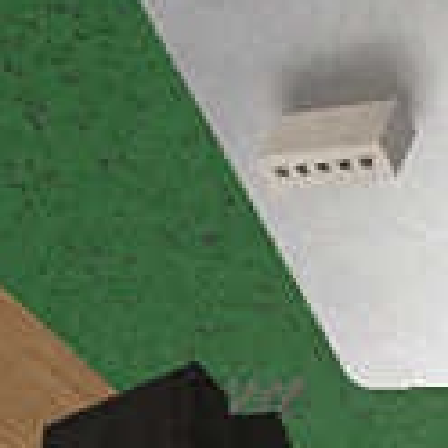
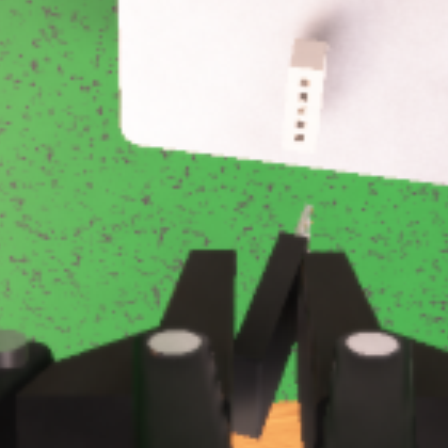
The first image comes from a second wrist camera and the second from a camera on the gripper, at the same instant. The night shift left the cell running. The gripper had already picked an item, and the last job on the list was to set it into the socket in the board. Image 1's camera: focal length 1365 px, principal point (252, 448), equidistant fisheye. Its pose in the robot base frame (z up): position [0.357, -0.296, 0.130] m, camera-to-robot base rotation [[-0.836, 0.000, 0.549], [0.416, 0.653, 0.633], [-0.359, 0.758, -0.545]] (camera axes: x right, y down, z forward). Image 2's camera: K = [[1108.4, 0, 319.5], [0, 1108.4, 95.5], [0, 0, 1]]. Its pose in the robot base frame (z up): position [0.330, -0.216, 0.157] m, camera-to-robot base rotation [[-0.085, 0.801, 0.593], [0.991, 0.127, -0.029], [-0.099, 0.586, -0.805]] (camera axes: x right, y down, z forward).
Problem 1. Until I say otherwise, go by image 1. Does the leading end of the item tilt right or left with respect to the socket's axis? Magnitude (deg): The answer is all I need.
Right, 8 deg
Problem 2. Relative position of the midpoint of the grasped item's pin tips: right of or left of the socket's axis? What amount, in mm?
Right, 3.5 mm
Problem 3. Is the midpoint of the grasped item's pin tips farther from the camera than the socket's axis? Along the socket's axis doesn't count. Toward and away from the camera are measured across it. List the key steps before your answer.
Image 1: leading end at (256, 382), socket at (324, 168)
Image 2: leading end at (307, 236), socket at (301, 111)
Let g be the gap along the axis, d the offset away from image 1's camera, and s the offset to the right in image 1
s ≈ 3.5 mm
In image 1 it looks 20.4 mm out along the axis: 0.71 g + 0.71 d - 0.01 s = 20.4
In image 2 it looks 3.6 mm across the axis (right is positive): 0.78 d + 0.63 s = 3.6
Solving: g = 27.0 mm, d = 1.8 mm
=> Yes
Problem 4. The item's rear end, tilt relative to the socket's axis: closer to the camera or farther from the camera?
Closer
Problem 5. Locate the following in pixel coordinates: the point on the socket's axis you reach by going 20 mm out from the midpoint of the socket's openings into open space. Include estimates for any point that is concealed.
(255, 301)
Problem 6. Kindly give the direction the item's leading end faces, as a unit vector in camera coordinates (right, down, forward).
[0.45, -0.65, 0.62]
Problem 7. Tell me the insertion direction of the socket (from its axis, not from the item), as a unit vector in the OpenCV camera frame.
[0.36, -0.76, 0.55]
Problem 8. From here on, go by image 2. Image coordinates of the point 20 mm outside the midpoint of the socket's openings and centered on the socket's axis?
(284, 202)
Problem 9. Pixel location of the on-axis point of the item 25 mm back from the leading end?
(245, 395)
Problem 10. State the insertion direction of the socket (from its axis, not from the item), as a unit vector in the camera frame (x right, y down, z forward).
[0.10, -0.59, 0.80]
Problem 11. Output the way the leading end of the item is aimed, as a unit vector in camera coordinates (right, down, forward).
[0.26, -0.59, 0.77]
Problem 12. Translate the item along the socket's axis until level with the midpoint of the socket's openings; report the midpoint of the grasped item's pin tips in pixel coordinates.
(327, 107)
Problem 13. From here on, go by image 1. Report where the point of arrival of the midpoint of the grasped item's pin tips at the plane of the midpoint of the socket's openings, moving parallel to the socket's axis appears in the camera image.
(348, 194)
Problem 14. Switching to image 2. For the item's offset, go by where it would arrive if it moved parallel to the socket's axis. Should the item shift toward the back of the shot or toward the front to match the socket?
Toward the back
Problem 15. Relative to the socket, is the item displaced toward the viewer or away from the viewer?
Toward the viewer
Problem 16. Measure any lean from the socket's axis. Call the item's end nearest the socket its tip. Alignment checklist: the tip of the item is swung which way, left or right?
right
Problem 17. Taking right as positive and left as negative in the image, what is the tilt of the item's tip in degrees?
9°
